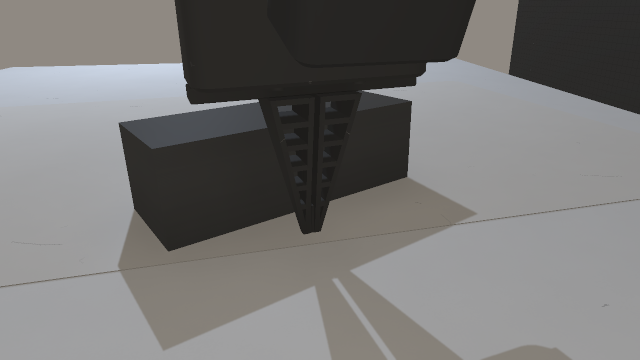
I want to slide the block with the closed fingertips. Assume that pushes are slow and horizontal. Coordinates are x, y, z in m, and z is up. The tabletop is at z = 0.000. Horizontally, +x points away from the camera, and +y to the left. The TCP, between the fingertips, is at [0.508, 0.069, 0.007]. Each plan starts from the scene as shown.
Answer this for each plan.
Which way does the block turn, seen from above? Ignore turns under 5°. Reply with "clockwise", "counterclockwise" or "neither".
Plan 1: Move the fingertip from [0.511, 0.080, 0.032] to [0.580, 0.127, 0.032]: clockwise
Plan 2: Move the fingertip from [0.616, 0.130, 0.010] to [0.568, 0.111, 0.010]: counterclockwise
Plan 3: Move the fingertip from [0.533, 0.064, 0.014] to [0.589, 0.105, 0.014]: clockwise
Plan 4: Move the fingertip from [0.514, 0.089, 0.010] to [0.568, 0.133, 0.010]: clockwise
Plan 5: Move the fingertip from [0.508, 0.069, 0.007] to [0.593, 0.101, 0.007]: clockwise
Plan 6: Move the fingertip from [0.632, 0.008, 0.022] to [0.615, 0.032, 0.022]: neither
